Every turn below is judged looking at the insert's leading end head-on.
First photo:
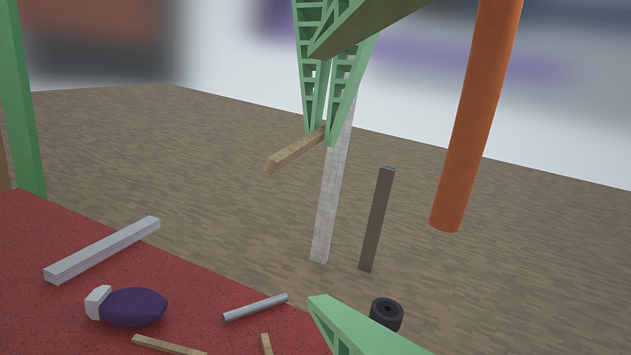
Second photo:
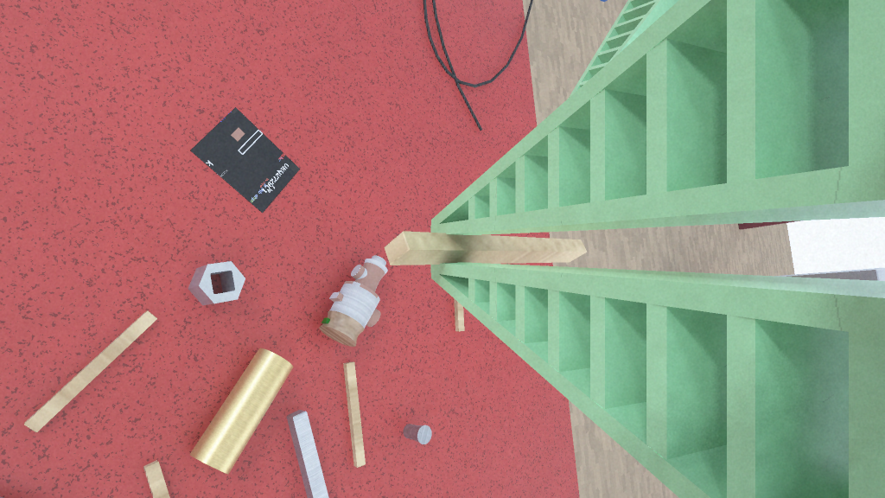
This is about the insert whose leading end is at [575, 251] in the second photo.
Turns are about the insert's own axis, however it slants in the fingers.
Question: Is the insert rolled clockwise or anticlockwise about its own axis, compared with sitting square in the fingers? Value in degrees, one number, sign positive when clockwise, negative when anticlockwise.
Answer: 28
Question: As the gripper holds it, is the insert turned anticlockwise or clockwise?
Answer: clockwise
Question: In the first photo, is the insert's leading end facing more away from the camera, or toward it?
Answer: toward
